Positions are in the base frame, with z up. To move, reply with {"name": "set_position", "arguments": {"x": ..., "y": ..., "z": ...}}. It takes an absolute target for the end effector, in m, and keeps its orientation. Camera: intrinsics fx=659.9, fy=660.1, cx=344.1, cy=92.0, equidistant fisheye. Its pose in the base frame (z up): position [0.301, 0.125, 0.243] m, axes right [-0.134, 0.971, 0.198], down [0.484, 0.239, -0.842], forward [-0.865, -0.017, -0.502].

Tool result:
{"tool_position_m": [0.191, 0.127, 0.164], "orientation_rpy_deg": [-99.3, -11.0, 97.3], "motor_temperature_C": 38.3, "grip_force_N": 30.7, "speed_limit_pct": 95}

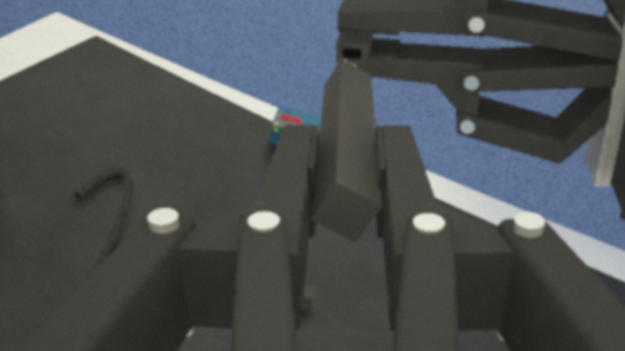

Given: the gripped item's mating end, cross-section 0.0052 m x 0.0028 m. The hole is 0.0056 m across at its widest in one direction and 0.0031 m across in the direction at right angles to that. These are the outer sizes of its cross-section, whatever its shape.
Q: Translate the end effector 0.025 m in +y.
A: {"name": "set_position", "arguments": {"x": 0.191, "y": 0.152, "z": 0.164}}
